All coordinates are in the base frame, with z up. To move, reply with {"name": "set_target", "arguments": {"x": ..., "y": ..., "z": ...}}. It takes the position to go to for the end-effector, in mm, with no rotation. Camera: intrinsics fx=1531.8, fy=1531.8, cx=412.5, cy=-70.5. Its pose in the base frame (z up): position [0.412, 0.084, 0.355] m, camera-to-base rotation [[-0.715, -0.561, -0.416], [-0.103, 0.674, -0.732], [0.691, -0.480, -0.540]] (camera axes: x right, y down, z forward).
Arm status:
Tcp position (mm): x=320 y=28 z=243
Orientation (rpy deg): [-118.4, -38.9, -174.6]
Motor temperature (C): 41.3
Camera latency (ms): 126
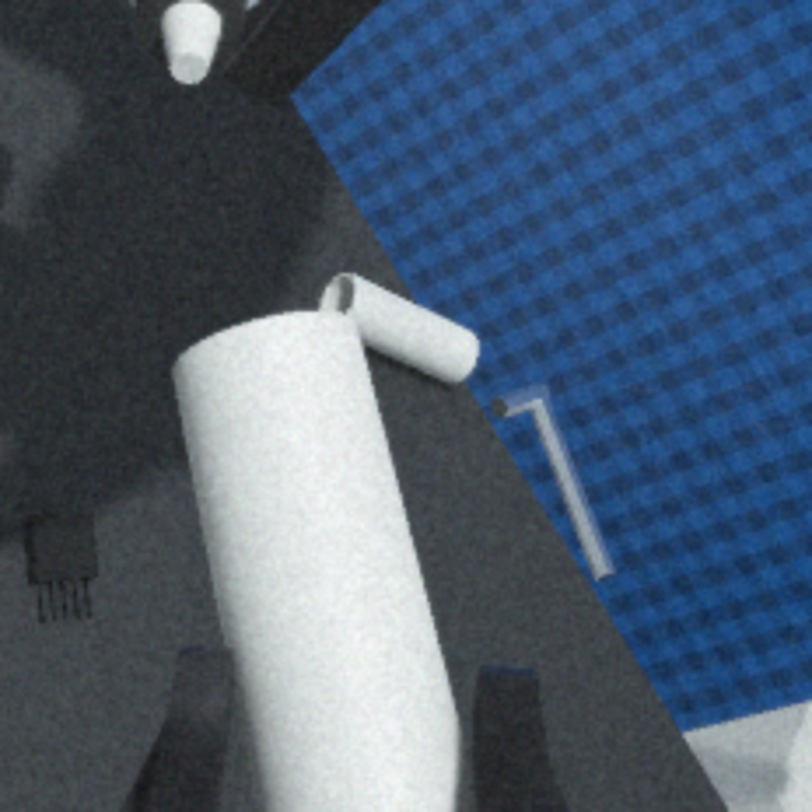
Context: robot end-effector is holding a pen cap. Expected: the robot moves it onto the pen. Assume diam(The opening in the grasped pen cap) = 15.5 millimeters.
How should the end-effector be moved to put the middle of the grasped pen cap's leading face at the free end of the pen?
{"name": "set_target", "arguments": {"x": 334, "y": -4, "z": 237}}
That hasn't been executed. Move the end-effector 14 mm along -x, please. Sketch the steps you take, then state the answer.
Now at x=320 y=28 z=243
Move by x=-14 y=0 z=0
x: 320 - 14 = 306
y: 28 + 0 = 28
z: 243 + 0 = 243
So: {"name": "set_target", "arguments": {"x": 306, "y": 28, "z": 243}}
